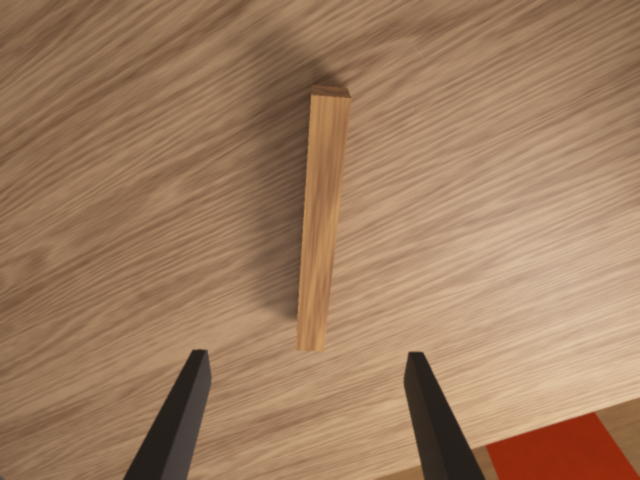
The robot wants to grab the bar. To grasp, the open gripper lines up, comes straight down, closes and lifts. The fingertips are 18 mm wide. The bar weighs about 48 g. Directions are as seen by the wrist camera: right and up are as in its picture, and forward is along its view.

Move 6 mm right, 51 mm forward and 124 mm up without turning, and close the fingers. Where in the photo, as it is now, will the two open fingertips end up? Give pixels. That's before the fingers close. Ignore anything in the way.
(251, 74) and (395, 78)

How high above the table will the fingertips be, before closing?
9 mm

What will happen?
It's held firmly, and lifts cleanly.

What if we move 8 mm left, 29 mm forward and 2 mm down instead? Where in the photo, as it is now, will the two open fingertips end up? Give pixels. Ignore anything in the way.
(209, 346) and (372, 348)

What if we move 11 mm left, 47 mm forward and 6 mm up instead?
(213, 320) and (361, 322)

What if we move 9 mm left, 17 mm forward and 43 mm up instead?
(199, 242) and (374, 245)

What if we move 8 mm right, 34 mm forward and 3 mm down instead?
(249, 347) and (407, 349)
